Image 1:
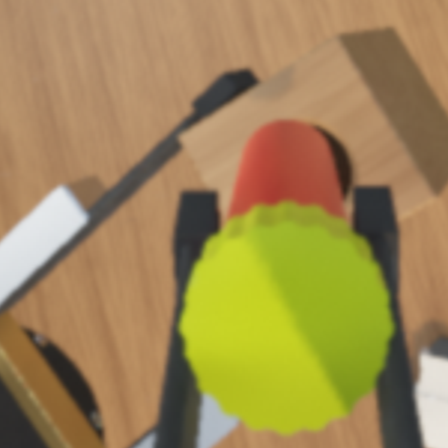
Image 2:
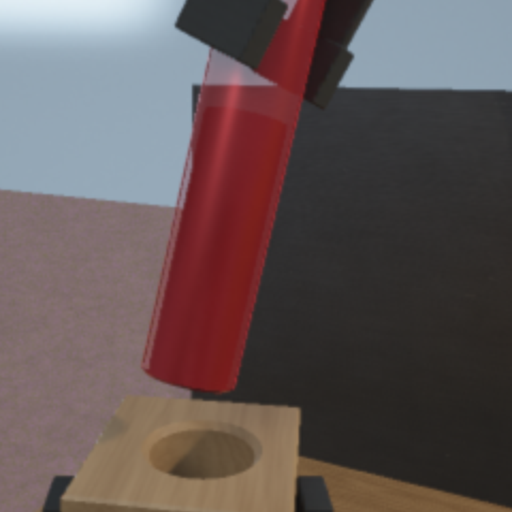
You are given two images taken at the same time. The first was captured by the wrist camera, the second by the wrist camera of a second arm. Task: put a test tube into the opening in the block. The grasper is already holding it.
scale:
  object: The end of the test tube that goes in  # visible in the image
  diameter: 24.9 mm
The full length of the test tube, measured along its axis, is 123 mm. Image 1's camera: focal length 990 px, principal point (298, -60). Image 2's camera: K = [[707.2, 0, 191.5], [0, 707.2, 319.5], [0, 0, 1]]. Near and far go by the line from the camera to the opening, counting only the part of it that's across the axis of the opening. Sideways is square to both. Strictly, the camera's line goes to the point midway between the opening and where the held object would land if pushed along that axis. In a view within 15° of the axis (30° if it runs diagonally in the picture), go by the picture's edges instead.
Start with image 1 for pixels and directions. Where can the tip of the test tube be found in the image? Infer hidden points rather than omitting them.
(286, 164)

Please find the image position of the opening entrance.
(303, 173)

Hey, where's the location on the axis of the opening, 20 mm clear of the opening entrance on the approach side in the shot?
(283, 185)

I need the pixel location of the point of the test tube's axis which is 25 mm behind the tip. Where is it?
(286, 184)

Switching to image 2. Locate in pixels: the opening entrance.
(201, 447)

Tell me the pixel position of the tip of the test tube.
(187, 379)

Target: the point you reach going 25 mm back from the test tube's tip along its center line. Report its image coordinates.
(208, 286)

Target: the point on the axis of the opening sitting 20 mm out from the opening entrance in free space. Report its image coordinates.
(202, 377)

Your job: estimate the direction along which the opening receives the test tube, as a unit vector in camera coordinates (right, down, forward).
[0.00, 0.95, 0.32]

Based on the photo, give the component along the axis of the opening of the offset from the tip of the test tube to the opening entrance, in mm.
17.7 mm

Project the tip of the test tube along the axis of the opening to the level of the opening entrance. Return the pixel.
(187, 440)

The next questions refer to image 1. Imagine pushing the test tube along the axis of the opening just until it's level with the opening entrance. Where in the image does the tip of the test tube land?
(304, 154)

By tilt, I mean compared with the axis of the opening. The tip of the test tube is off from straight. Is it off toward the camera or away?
away

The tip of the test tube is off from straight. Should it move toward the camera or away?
toward

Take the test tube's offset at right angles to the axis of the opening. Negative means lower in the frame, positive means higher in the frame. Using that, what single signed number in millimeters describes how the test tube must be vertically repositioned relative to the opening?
-4.5 mm

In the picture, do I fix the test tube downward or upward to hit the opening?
Fix it downward in the picture.
